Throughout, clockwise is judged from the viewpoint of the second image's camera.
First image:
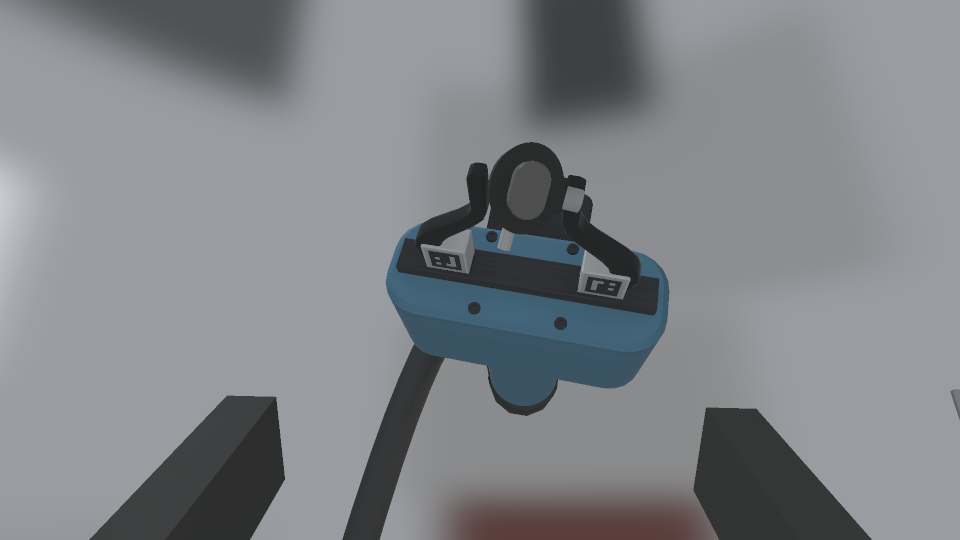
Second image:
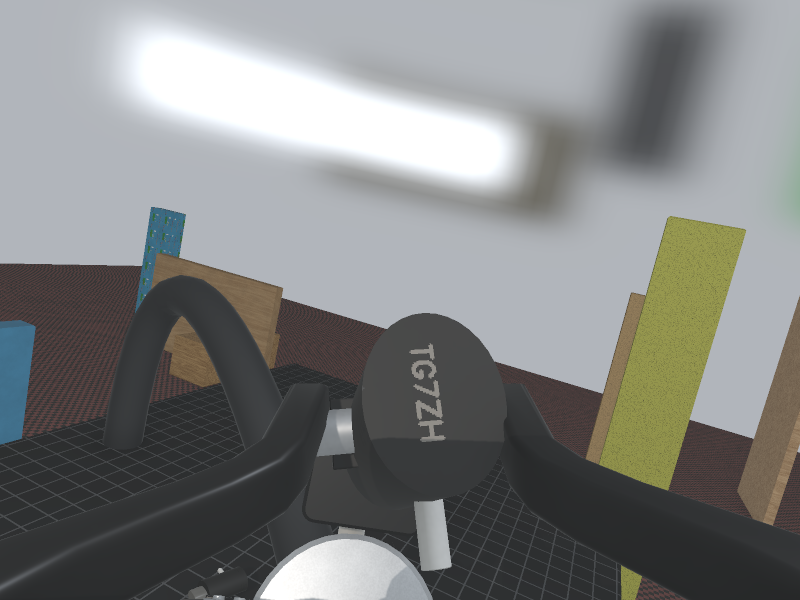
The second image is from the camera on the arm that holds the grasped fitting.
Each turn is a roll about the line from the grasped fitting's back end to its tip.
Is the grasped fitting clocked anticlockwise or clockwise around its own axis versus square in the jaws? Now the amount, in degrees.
Anticlockwise, 7°

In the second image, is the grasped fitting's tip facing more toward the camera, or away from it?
Away

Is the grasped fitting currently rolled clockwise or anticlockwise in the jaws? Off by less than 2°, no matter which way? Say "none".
Anticlockwise
